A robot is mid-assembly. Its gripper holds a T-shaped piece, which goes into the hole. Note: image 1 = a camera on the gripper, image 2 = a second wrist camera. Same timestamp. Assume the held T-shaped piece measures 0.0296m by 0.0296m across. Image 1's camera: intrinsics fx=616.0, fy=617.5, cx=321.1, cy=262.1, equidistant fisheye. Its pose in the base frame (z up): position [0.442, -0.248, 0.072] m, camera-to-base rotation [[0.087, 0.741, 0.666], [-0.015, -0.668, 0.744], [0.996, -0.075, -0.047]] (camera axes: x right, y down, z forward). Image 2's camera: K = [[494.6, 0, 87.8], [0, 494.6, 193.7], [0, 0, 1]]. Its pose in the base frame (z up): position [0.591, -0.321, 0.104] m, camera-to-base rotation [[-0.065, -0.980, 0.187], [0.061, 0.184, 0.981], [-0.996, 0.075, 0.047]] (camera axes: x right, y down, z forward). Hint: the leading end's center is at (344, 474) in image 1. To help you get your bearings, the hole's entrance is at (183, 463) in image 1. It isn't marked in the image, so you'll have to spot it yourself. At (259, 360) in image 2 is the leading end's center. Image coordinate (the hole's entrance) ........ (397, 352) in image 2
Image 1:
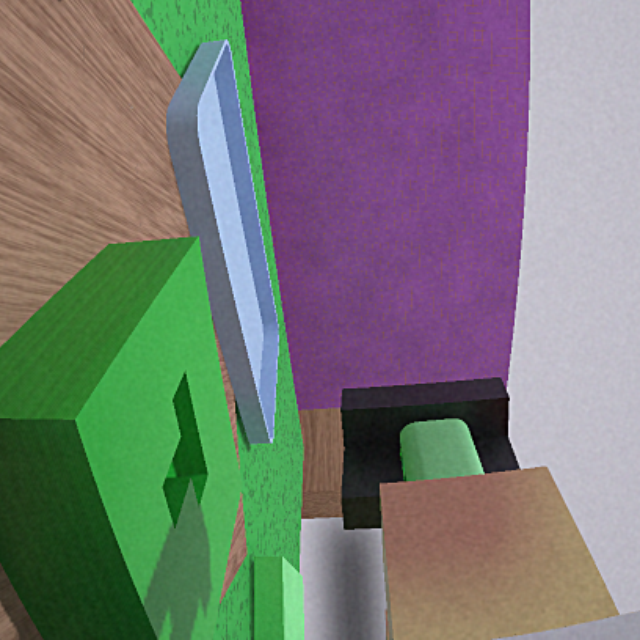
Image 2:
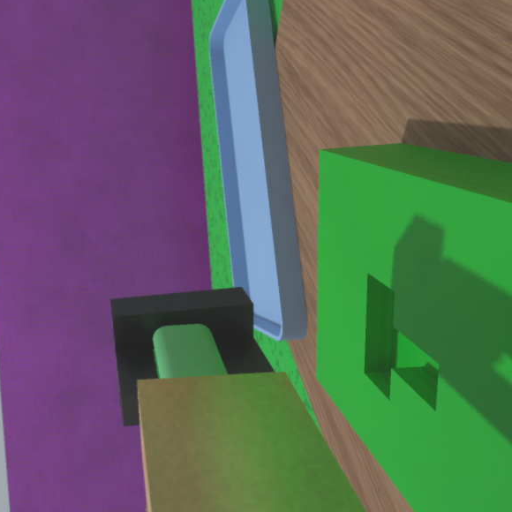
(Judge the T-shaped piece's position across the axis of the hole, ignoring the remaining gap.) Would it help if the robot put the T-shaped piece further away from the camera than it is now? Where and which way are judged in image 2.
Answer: Yes

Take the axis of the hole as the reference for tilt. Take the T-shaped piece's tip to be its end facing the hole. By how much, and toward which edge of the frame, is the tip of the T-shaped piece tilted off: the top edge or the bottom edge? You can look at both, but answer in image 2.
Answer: 2° toward the top edge

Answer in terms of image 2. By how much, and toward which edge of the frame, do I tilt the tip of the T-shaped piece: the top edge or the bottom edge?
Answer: 2° toward the bottom edge
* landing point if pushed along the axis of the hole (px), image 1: (182, 479)
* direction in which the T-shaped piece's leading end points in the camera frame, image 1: [-0.99, 0.07, 0.09]
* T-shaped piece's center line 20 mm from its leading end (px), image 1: (431, 468)
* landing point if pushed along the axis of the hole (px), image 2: (405, 352)

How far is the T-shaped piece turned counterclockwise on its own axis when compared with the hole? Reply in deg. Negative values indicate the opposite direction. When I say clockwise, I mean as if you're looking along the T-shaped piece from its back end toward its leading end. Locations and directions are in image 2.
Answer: -4

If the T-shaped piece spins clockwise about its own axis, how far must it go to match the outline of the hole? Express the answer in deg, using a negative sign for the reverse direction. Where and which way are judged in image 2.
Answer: -4
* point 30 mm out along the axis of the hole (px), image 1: (307, 459)

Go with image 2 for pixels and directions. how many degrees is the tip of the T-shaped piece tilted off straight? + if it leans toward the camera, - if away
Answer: -2°

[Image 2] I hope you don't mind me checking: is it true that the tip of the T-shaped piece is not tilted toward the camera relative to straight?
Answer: Yes

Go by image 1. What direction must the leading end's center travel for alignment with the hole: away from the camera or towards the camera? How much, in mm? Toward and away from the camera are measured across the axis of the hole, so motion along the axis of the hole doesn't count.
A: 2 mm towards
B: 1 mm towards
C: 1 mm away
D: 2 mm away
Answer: D
